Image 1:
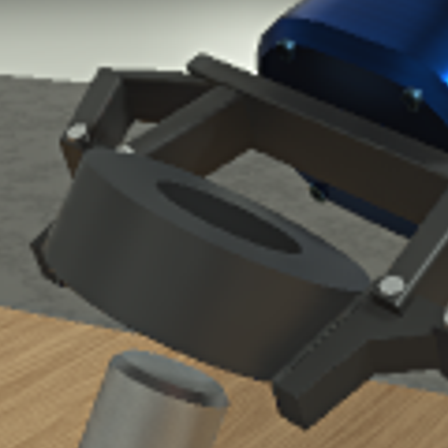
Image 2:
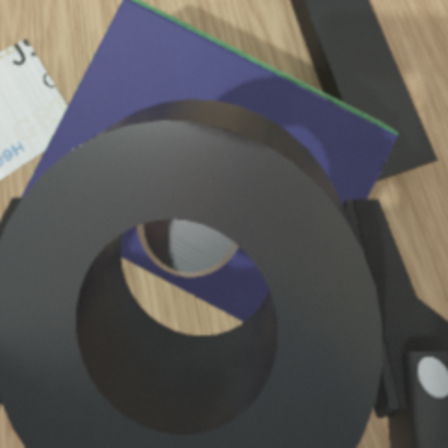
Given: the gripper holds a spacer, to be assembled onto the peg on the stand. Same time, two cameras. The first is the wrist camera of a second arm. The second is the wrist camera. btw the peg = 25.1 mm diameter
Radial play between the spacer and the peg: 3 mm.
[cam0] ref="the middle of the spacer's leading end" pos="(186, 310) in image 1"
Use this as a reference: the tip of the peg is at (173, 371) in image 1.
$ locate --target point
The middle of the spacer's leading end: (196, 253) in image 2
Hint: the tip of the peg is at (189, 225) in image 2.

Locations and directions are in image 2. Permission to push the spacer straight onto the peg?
Not yet. Swing the spacer's rear end 5° right, pivoting on its leading end. Move the spacer 2.5 mm left. Then push it straight on.
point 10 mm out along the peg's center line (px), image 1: (191, 324)
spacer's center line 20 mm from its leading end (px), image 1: (228, 219)
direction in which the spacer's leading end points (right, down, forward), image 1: [-0.43, 0.89, 0.16]
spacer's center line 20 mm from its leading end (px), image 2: (175, 323)
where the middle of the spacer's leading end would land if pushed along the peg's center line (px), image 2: (200, 225)
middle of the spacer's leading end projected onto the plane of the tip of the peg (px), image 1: (164, 366)
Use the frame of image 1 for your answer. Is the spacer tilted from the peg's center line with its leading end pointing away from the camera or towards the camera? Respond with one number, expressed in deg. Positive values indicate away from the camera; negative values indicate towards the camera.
4
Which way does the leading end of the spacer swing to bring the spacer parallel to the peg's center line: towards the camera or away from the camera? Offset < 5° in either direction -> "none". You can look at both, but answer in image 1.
none
